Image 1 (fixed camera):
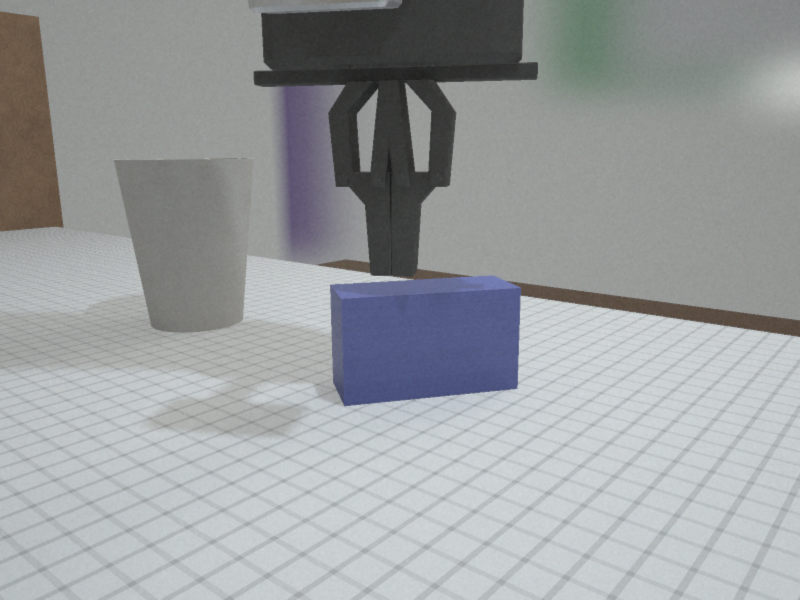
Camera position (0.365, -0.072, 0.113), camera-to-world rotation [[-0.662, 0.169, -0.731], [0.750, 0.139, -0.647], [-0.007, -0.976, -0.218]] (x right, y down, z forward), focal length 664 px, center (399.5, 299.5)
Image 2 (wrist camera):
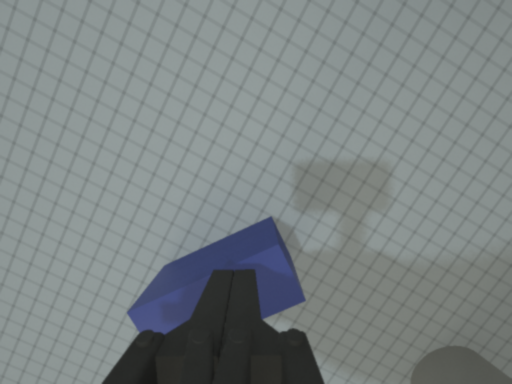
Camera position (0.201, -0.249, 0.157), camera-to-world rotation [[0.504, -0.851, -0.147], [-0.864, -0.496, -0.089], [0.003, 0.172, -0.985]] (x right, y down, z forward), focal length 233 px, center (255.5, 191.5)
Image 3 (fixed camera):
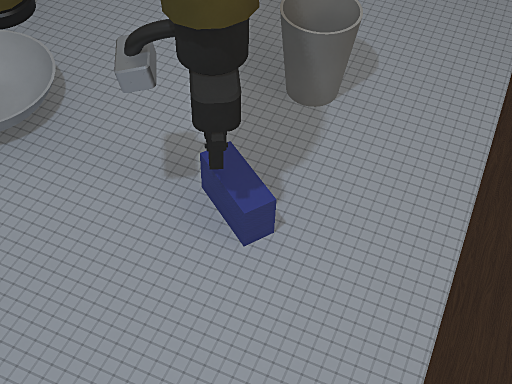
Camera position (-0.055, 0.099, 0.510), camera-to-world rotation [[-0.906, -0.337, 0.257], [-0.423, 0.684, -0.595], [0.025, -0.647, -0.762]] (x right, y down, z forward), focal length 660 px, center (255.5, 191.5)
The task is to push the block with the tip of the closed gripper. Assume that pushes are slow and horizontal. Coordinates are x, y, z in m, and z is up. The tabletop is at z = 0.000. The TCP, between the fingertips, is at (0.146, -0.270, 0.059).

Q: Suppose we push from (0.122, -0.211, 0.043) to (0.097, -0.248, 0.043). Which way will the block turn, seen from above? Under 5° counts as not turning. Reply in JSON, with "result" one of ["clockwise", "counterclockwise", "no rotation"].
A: {"result": "counterclockwise"}
